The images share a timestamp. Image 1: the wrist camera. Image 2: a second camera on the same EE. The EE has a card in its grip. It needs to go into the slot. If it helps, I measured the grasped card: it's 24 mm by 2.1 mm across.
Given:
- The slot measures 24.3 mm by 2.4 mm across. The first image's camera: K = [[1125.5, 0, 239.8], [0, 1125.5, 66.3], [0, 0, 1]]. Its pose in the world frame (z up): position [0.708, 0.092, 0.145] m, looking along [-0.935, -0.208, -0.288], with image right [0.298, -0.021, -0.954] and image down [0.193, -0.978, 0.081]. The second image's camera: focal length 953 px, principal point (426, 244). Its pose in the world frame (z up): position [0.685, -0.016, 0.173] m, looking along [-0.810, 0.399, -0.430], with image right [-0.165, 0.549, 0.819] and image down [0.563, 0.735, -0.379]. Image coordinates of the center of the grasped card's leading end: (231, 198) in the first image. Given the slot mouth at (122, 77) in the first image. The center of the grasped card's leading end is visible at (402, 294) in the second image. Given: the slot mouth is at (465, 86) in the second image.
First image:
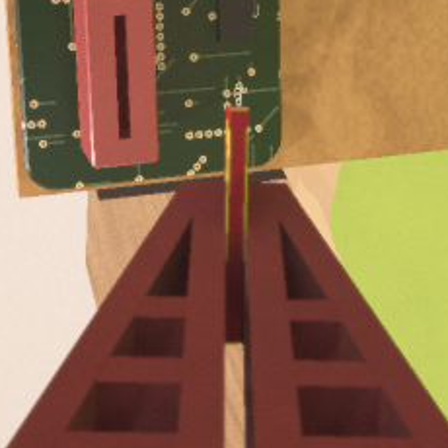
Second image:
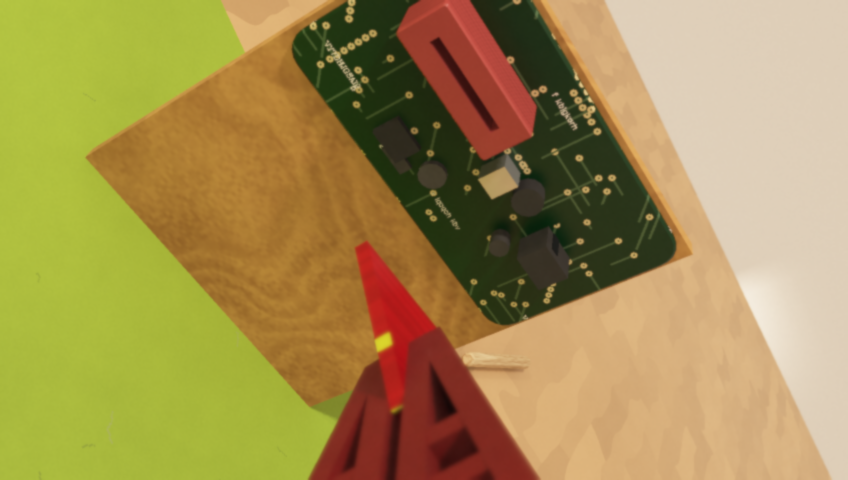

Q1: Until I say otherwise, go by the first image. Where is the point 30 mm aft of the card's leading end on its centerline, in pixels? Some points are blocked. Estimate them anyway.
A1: (235, 224)
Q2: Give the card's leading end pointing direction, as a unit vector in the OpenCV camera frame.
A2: [-0.02, 0.03, 1.00]
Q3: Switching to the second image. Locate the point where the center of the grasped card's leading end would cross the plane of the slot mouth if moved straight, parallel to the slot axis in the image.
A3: (467, 82)
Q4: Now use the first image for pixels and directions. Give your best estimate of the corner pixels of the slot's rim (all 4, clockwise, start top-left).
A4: (113, 15), (126, 14), (131, 138), (119, 139)
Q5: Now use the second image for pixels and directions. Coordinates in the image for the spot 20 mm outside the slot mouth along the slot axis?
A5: (451, 129)
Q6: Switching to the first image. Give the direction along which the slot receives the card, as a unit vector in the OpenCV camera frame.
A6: [-0.30, -0.19, 0.93]
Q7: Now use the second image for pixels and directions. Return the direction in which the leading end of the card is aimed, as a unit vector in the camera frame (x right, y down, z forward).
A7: [-0.19, -0.60, 0.78]
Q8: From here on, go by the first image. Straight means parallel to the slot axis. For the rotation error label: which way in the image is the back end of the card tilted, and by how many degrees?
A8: Left, 16°
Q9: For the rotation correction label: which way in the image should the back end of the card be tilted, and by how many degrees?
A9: Right, 16°
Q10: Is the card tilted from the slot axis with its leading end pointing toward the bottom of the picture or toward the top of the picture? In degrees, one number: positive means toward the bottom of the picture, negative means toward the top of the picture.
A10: 13
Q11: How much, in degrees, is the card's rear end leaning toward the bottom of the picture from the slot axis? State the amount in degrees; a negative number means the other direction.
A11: -13
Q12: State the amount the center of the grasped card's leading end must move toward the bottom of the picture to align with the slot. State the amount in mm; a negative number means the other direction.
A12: -0.6
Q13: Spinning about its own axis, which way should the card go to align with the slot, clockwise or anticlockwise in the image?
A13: It should go anticlockwise.
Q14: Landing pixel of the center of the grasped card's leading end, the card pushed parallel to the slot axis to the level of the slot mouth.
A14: (118, 80)
